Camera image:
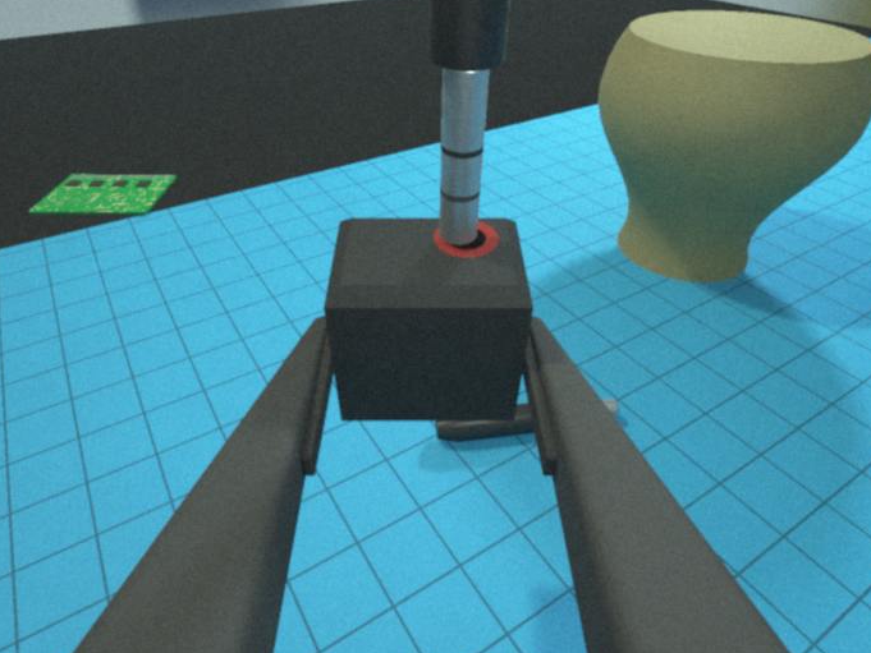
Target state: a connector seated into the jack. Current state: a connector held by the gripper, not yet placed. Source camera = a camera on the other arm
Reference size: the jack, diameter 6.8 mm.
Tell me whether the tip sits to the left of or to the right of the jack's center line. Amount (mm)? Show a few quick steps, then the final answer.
Tip at x=457, y=237, jack at x=466, y=237
Gap along the axis ≈ 0.1 mm
Pushed straight in, it lands at x=457, y=238
Its miss has a component of 8.3 px to the left
Scale that way ≈ 5.94 px/mm
Offset = 8.3 / 5.94 = 1.4 mm
=> left, 1.4 mm
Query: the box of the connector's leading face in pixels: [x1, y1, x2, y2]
[444, 230, 471, 245]
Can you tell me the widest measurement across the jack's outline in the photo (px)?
40 px
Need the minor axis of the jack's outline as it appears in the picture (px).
24 px
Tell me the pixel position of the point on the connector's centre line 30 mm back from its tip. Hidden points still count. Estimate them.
x=466, y=56
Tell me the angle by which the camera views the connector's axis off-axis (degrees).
54°
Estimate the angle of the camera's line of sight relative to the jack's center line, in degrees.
54°
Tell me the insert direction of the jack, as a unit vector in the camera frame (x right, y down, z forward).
[0.00, 0.75, 0.67]
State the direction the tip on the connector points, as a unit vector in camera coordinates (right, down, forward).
[0.00, 0.75, 0.67]
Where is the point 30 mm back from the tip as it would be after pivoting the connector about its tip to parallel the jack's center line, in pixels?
x=466, y=56
